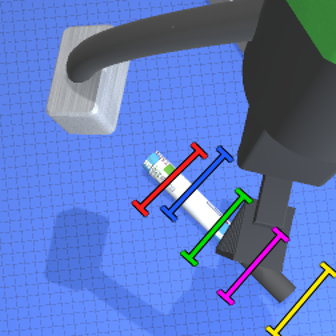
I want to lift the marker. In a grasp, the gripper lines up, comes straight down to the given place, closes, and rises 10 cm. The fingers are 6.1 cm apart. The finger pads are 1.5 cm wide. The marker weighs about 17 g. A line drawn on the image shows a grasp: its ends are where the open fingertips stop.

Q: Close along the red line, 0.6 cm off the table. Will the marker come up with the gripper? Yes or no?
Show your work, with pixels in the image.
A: Open fingertips: [140, 208] and [199, 150]
Way in: clear.
The fingers overlap it by 1.0 cm from their tips.
Width at the pads: 1.5 cm
Once gripped, the pads press on it head-on.
Weight: about 17 g
Center of mass: [218, 226], 5.0 cm horizontally from the middle of where it's gripped
The pads can hold that.
Answer: Yes
